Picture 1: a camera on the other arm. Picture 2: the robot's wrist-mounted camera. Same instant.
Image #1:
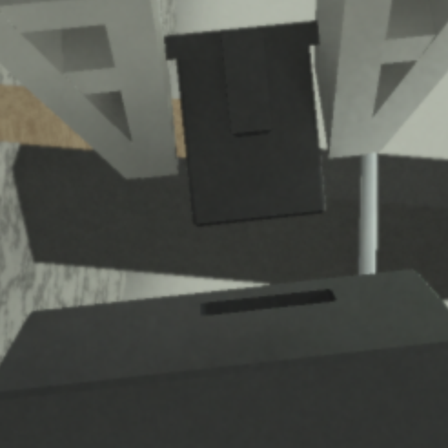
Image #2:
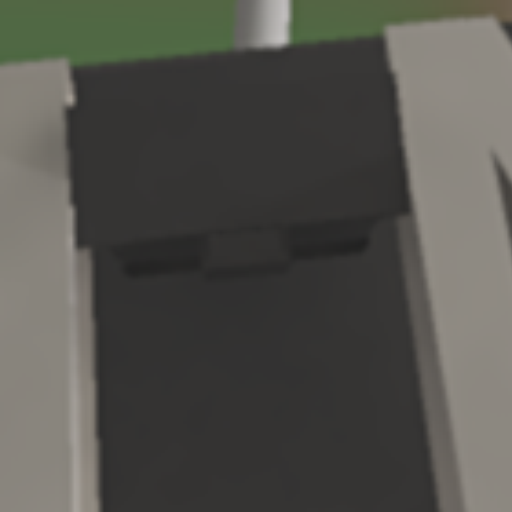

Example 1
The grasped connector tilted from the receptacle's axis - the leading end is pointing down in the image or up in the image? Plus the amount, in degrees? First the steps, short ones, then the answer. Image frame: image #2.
Leading end at (240, 195)
10 mm back along its center line: (238, 172)
If it were straight, that would be at (238, 172)
The difference has a component of 0.0 px down in the image
At about 26.97 px/mm, that's 0.0 / 26.97 = 0.0 mm
Its tail end leans asin(0.0 / 10) = 0° that way
=> 0°
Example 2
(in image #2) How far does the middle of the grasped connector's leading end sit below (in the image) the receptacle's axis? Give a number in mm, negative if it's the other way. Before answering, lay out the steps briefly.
Leading end at (240, 195), receptacle at (241, 209)
Gap along the axis ≈ 7.3 mm
Pushed straight in, it lands at (241, 209)
Its miss has a component of 0.0 px down in the image
Scale that way ≈ 23.32 px/mm
Offset = 0.0 / 23.32 = 0.0 mm
=> 0.0
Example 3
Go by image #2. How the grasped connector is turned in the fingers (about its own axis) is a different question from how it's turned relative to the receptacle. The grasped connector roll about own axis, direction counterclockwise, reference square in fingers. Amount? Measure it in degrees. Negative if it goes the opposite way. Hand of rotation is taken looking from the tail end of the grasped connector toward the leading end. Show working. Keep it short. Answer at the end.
Across its leading end, its midline runs from (112, 208) to (367, 182)
Square in the fingers, that would run from (112, 208) to (367, 182)
So it's rolled about 0°
=> 0
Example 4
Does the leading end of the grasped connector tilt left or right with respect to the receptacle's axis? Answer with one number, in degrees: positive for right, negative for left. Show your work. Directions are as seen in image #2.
Leading end at (240, 195)
10 mm back along its center line: (238, 172)
If it were straight, that would be at (238, 172)
The difference has a component of 0.0 px right
At about 25.54 px/mm, that's 0.0 / 25.54 = 0.0 mm
Its tail end leans asin(0.0 / 10) = 0° that way
=> 0
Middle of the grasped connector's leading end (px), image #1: (258, 216)
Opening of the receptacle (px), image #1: (267, 302)
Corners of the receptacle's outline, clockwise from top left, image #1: (200, 303), (331, 288), (337, 301), (200, 316)
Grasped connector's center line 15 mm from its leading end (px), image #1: (240, 36)
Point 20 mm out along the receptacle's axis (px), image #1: (243, 63)
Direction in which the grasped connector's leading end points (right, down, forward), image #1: [0.10, 0.99, 0.07]
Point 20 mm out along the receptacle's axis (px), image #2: (237, 165)
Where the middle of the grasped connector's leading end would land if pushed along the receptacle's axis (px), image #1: (267, 302)
